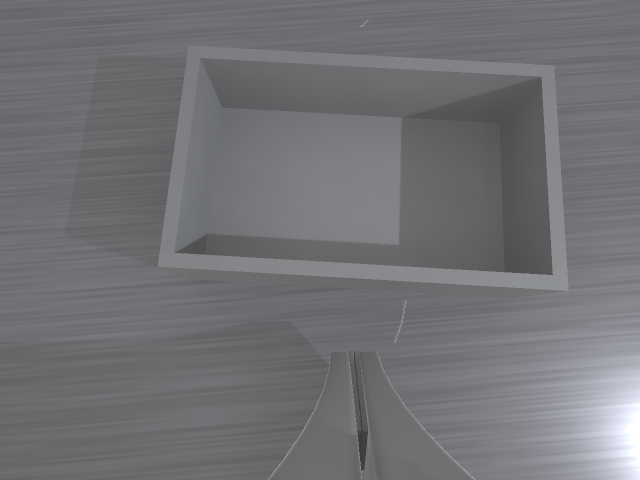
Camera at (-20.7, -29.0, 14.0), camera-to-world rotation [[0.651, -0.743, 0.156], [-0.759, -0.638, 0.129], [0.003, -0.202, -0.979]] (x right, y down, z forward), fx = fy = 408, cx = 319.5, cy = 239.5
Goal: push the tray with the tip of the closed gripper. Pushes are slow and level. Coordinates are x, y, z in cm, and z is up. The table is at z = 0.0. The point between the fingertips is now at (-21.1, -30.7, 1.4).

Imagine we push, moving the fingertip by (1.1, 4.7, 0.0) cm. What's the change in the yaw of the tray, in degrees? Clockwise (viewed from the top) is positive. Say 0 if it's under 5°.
17

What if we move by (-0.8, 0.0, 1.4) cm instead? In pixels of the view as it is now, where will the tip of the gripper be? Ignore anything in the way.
(336, 401)
